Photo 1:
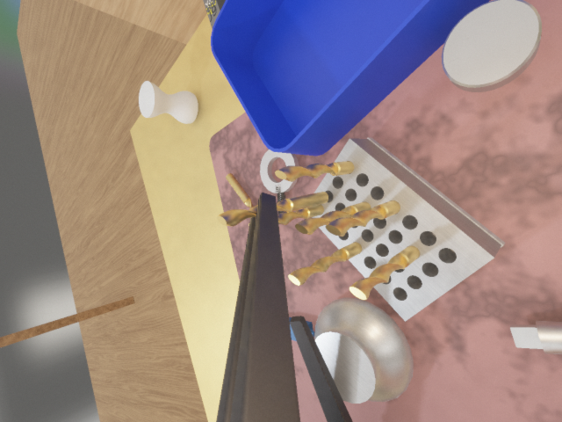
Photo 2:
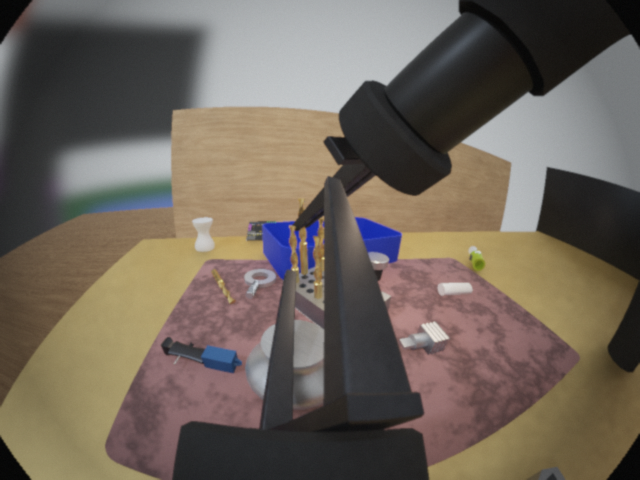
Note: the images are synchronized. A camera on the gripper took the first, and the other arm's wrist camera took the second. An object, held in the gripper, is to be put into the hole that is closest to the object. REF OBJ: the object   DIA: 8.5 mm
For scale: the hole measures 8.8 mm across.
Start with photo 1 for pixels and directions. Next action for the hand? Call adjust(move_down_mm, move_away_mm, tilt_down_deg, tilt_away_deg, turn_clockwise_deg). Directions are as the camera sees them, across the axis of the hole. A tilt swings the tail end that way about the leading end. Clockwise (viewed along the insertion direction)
adjust(0.0, 0.0, 0, 0, 0)

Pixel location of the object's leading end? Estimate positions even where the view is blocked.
[324, 197]

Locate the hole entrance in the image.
[328, 196]

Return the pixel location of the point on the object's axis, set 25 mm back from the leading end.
[301, 202]

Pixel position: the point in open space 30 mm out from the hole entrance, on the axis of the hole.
[301, 202]

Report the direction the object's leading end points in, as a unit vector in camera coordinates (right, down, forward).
[0.70, -0.17, 0.70]

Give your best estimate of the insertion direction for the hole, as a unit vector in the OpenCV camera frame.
[0.70, -0.17, 0.70]

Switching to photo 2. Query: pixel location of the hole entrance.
[304, 277]

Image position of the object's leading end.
[304, 273]

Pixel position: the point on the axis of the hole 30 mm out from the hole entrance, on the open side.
[303, 254]

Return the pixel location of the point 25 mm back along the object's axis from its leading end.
[303, 254]

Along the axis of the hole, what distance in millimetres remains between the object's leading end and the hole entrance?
5 mm

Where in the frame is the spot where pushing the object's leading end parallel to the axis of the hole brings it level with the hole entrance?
[304, 277]

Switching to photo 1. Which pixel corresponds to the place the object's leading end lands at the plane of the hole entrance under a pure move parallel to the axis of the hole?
[328, 196]
